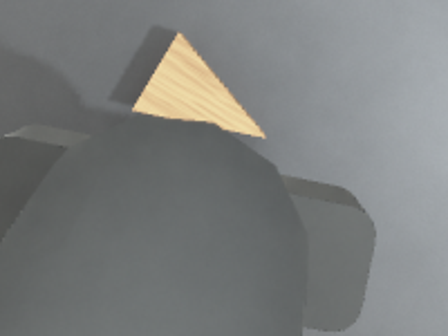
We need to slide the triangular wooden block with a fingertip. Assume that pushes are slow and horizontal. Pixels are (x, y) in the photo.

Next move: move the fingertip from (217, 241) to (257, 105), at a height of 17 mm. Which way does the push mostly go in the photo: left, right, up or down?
up

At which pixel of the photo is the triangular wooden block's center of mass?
(193, 92)

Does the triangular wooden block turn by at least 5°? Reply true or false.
true
